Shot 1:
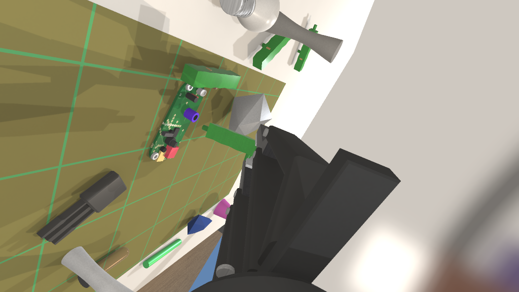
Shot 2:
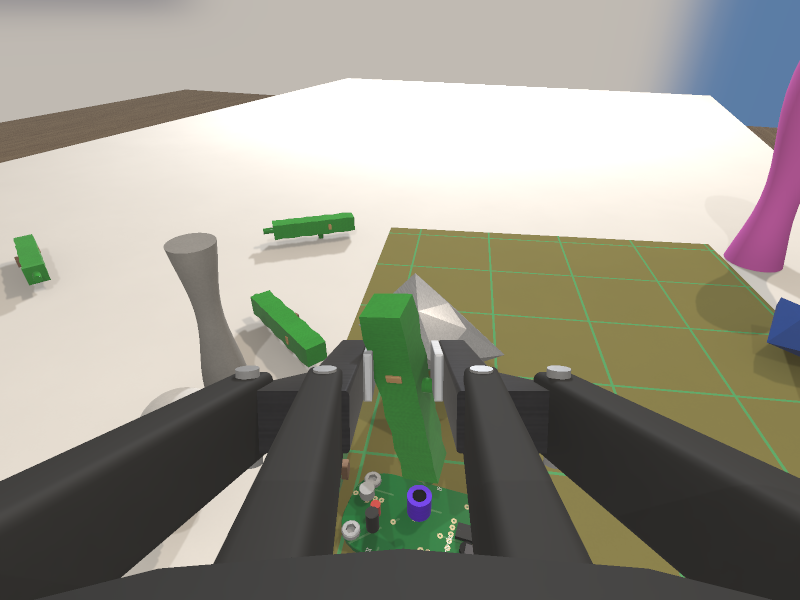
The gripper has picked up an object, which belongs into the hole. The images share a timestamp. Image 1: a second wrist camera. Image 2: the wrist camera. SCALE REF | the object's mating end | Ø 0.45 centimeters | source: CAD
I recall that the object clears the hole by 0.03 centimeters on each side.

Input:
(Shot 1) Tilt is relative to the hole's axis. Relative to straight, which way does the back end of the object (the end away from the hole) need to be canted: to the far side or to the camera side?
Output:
Far side

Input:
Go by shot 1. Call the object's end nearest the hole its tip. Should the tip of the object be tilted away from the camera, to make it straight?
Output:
No

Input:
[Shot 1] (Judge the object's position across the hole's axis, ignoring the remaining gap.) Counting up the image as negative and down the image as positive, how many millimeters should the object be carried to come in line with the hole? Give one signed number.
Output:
-3.2 mm

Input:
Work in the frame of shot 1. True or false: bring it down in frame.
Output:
False

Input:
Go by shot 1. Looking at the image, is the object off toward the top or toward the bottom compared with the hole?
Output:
It's off toward the bottom of the image.

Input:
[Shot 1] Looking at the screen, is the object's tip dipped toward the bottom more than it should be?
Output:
Yes

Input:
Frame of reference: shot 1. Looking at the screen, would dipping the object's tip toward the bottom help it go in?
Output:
No
